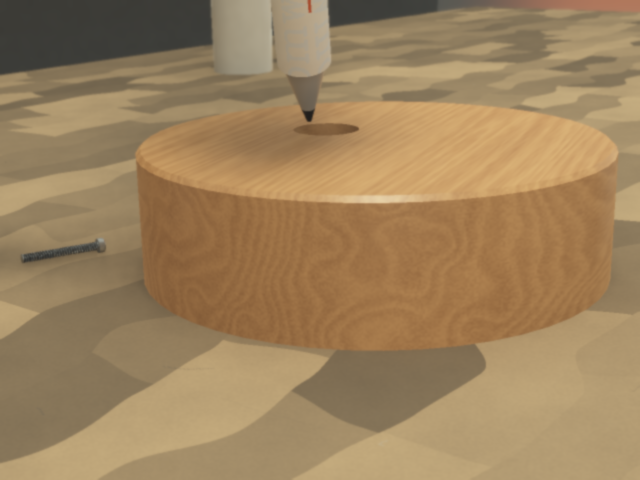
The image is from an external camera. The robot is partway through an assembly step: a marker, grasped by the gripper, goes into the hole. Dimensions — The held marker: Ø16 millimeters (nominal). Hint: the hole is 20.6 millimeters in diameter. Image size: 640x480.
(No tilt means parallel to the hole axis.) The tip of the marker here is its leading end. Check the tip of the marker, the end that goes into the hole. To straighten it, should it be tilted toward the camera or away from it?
Toward the camera
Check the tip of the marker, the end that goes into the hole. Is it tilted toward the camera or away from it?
Away from it
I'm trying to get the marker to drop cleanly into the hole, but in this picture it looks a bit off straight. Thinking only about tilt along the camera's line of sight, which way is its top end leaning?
Toward the camera
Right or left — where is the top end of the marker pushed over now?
It is pushed over to the left.
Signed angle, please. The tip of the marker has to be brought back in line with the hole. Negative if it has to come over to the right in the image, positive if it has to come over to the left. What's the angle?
3°
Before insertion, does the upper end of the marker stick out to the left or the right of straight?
left
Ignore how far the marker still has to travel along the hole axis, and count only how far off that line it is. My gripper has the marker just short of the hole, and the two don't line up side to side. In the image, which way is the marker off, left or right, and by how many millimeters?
Left, 5 mm
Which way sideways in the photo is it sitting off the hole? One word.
left
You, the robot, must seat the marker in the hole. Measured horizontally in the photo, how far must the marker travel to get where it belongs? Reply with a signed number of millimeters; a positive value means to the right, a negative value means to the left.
+5 mm
